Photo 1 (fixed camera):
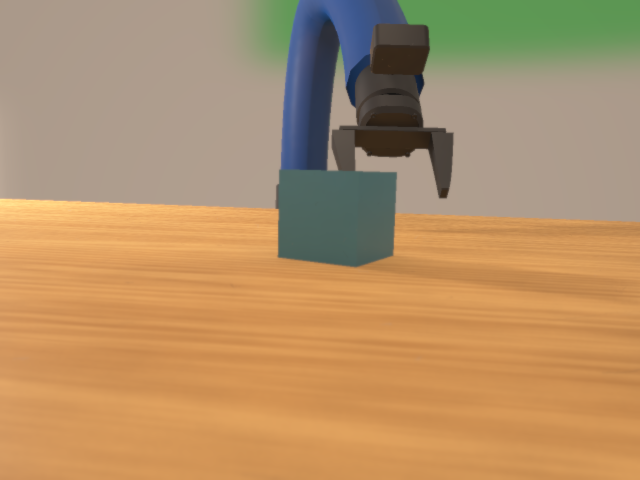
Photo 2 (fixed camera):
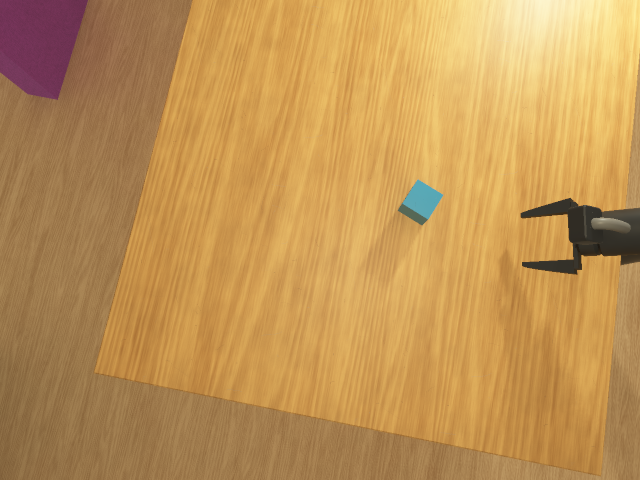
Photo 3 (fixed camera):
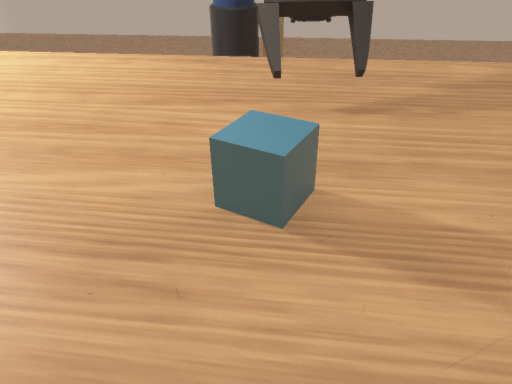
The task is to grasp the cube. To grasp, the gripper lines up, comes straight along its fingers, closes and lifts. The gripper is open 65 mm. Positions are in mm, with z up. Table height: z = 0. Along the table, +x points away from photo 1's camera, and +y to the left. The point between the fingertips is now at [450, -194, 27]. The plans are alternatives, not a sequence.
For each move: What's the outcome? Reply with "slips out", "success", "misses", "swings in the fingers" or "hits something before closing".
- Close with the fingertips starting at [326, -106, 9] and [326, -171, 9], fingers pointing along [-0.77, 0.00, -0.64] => slips out
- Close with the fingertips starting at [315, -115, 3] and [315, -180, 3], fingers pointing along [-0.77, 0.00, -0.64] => hits something before closing
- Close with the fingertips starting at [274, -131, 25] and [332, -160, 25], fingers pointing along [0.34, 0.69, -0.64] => success
